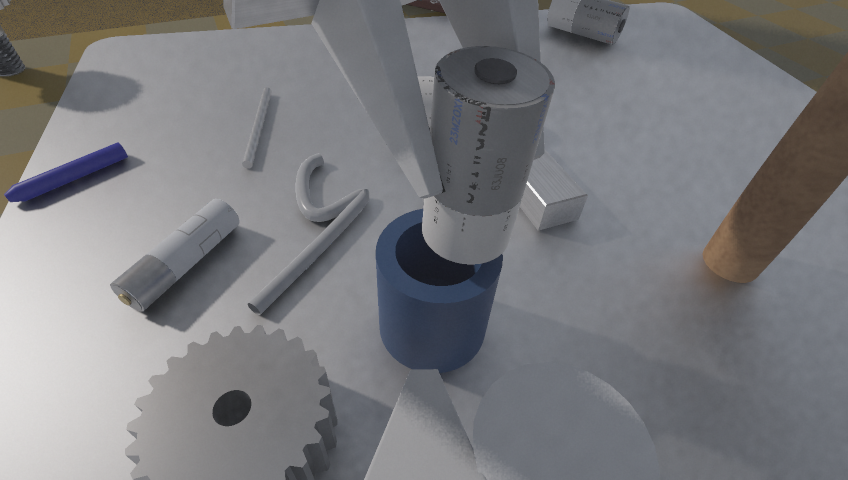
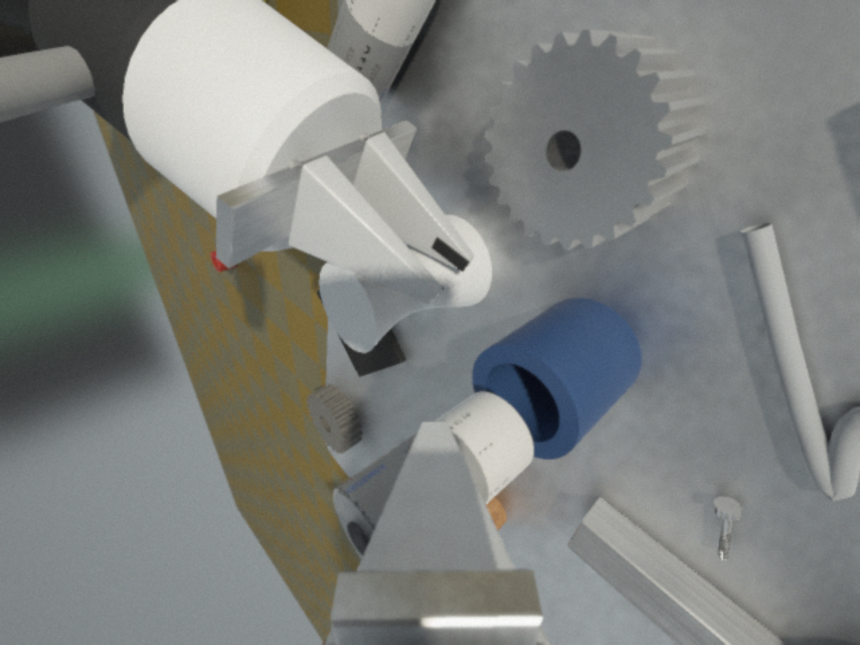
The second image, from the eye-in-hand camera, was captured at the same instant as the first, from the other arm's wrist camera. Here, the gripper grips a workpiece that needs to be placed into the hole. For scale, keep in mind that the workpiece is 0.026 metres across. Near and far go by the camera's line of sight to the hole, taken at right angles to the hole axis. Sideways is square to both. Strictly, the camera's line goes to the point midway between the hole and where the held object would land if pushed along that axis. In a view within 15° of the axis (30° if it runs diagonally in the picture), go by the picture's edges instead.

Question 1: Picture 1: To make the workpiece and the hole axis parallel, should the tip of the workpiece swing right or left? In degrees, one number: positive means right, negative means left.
1.4

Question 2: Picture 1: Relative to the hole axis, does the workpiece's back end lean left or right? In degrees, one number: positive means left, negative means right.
-1.4

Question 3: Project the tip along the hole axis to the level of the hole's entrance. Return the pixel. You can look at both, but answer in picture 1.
(463, 246)

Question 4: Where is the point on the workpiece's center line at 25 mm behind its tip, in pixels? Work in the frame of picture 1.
(478, 164)

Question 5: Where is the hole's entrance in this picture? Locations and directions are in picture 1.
(439, 251)

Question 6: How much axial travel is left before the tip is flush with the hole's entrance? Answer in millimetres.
7.0 mm

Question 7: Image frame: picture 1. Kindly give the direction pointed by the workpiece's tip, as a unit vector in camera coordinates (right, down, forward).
[-0.06, 0.66, 0.75]

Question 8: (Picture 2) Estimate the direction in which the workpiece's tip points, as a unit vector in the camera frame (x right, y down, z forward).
[0.73, -0.36, 0.58]

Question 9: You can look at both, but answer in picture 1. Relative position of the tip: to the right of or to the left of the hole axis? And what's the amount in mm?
7.1 mm right

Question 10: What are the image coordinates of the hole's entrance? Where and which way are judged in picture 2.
(520, 403)

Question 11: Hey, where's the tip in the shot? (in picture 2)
(498, 429)

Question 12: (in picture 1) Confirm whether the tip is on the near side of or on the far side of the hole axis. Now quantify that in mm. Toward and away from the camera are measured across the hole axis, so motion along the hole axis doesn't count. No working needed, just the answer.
3.0 mm to the far side

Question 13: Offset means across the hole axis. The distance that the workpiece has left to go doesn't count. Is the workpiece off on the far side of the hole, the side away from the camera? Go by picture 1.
Yes

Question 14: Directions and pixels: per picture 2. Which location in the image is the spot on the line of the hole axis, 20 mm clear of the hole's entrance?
(477, 439)

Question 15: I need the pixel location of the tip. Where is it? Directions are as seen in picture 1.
(465, 230)

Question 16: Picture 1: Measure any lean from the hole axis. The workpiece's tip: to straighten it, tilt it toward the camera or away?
Toward, by 1.6°.

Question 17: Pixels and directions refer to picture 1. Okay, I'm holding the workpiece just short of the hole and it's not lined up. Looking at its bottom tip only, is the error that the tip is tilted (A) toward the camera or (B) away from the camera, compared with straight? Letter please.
B

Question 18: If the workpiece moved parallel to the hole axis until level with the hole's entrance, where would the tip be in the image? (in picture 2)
(512, 417)

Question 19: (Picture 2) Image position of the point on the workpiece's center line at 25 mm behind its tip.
(438, 477)

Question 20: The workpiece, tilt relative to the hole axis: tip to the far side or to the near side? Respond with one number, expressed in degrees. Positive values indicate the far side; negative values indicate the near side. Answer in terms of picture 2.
-1.1
